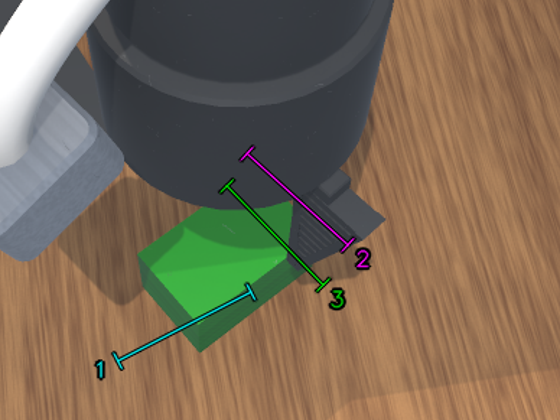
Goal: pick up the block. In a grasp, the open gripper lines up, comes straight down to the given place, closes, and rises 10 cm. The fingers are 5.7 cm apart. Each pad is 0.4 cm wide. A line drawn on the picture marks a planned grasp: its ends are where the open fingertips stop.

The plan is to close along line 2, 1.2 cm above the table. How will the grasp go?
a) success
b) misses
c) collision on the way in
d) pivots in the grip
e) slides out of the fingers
b
